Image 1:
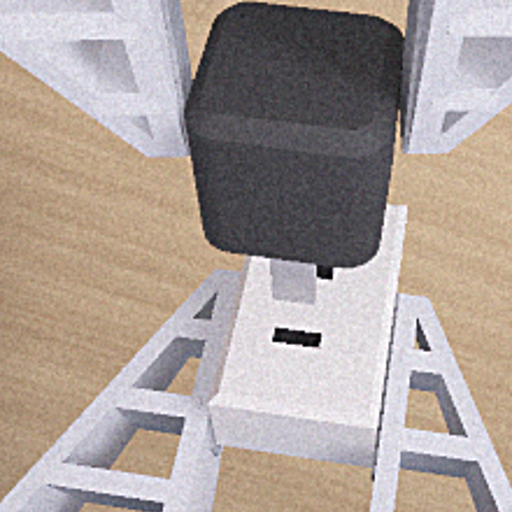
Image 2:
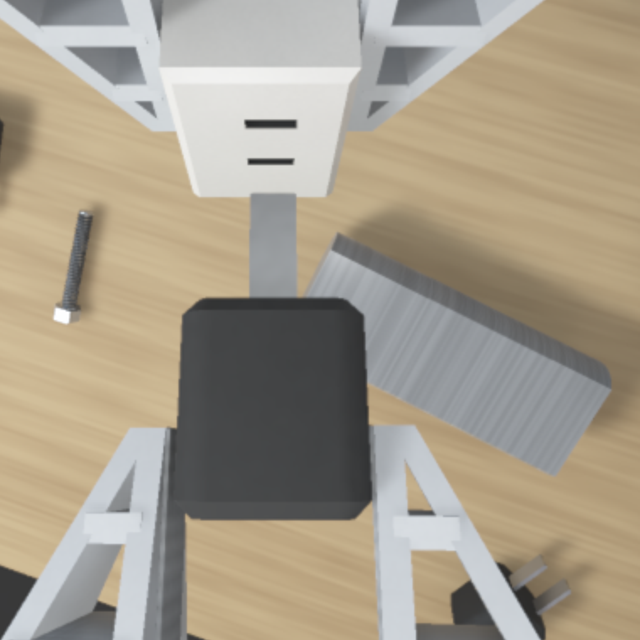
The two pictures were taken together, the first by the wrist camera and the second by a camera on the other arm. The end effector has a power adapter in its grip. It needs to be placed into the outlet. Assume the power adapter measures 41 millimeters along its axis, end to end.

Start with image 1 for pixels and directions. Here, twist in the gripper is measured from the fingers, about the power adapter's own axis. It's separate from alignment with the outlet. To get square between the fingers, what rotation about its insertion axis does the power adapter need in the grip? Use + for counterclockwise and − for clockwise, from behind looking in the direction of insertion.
10°
